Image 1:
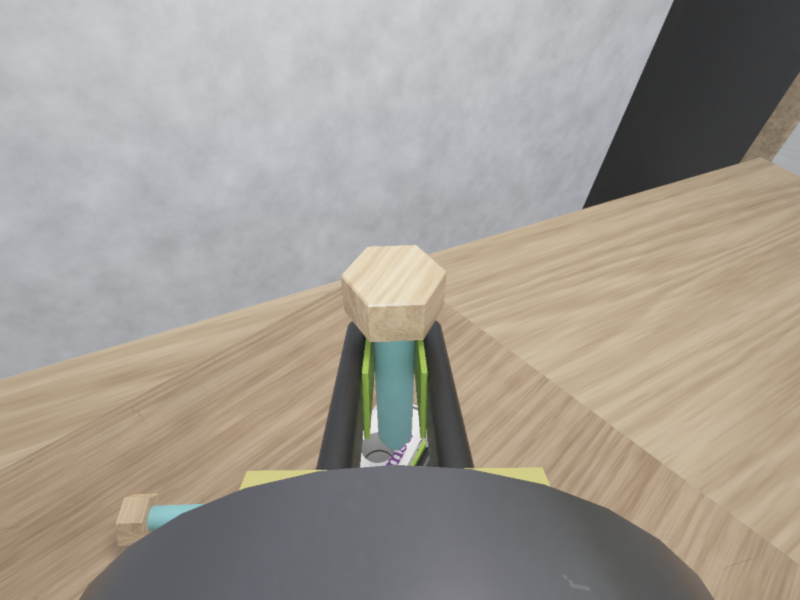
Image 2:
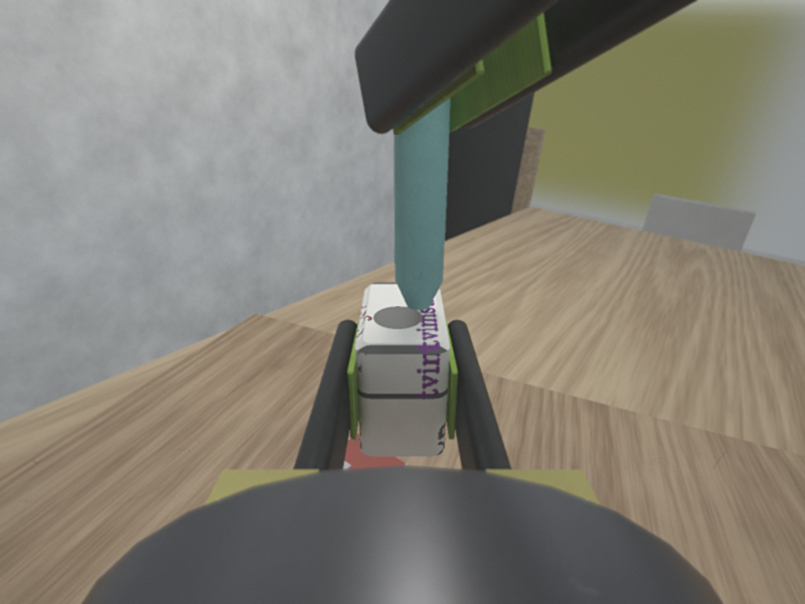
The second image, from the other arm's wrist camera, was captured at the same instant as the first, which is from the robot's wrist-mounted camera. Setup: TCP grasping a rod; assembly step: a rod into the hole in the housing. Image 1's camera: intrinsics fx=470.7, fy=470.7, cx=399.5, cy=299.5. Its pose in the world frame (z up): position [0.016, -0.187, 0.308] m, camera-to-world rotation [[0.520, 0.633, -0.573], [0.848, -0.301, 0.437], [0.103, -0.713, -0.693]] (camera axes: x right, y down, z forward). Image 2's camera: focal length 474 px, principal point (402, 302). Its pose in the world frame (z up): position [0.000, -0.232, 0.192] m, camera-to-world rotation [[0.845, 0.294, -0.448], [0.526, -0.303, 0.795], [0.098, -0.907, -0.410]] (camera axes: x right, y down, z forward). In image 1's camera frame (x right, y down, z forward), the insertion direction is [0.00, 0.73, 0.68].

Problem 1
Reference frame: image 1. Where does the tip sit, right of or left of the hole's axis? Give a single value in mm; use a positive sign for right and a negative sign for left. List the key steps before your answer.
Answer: Tip at (395, 442), hole at (377, 447)
Gap along the axis ≈ 1.9 mm
Pushed straight in, it lands at (395, 445)
Its miss has a component of 17.4 px right
Scale that way ≈ 2.5 px/mm
Offset = 17.4 / 2.5 = 7.0 mm
Answer: 7.0
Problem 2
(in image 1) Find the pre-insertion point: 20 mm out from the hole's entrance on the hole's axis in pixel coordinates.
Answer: (376, 419)
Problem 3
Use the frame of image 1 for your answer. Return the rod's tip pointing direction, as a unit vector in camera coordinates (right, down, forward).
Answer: [0.00, 0.73, 0.68]
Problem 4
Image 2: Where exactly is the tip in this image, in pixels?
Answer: (418, 304)
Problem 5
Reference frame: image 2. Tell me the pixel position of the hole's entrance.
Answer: (397, 317)
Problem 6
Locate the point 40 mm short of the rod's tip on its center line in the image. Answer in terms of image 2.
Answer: (420, 158)
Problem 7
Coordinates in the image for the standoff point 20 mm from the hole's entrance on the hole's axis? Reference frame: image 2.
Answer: (397, 248)
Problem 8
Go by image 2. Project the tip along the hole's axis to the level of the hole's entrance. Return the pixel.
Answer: (418, 310)
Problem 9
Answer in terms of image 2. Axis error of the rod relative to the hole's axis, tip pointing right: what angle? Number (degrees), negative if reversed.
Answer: 0
